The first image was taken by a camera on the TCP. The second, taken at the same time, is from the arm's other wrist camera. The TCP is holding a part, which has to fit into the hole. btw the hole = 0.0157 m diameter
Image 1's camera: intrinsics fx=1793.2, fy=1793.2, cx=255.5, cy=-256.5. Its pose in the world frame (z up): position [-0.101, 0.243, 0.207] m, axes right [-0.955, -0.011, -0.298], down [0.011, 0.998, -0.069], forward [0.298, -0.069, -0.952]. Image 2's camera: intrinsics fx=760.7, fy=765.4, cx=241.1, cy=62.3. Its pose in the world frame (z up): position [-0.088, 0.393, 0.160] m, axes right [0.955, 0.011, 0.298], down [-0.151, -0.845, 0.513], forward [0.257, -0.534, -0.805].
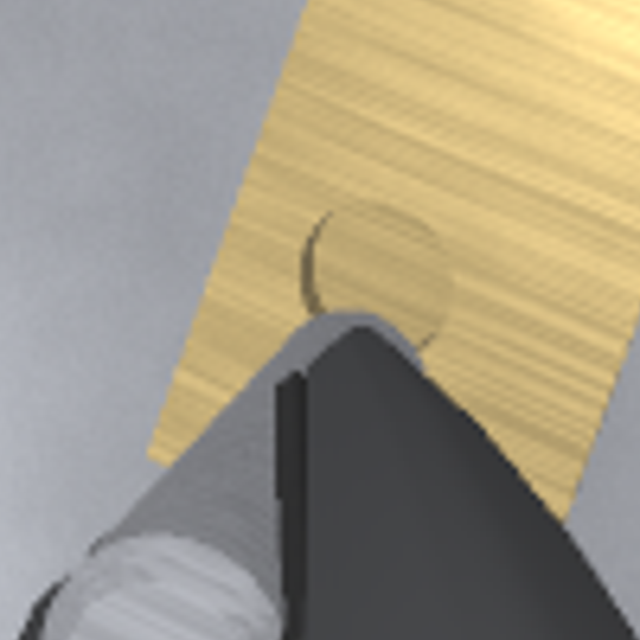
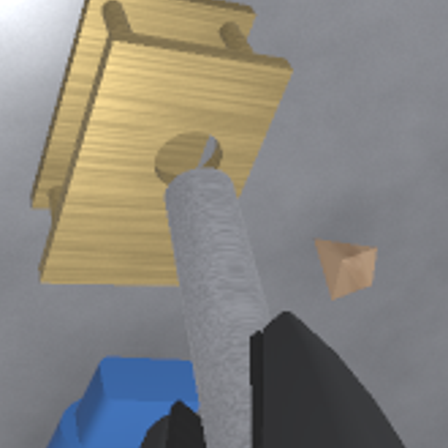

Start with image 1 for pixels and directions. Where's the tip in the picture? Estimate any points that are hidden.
(353, 385)

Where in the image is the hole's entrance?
(375, 280)

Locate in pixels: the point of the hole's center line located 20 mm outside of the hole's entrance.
(322, 329)

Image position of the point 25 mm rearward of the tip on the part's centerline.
(304, 459)

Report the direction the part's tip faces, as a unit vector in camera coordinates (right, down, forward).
[0.20, 0.12, 0.97]

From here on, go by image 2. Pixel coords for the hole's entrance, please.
(188, 160)

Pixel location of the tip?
(197, 187)

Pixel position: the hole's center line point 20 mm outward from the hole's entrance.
(212, 221)

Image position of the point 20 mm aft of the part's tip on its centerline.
(215, 265)

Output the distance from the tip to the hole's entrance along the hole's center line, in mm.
16

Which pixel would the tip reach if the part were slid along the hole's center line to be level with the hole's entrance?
(179, 140)

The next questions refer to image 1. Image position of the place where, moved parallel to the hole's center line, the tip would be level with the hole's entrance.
(392, 342)

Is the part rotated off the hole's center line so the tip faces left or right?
left

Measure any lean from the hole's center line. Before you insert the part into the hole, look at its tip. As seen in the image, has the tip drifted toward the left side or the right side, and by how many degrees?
The left side, 6 degrees

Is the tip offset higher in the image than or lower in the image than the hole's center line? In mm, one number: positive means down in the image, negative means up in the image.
+6

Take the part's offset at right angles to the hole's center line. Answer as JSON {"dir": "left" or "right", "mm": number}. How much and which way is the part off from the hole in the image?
{"dir": "right", "mm": 2}

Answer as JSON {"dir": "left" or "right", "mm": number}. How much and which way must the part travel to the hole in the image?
{"dir": "left", "mm": 2}

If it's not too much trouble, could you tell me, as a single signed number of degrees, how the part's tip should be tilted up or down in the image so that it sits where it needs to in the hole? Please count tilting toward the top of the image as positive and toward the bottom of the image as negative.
+3°

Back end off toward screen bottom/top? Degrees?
Toward screen top, 3°
